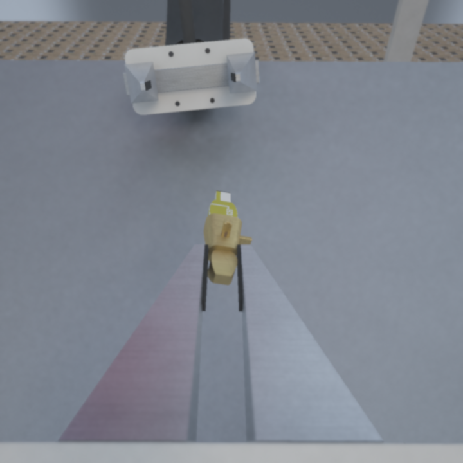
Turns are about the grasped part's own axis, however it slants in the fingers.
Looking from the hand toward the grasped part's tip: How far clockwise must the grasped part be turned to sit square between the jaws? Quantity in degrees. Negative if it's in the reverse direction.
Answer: -11

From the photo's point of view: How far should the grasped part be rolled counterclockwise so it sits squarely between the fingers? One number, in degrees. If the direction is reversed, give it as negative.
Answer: 11
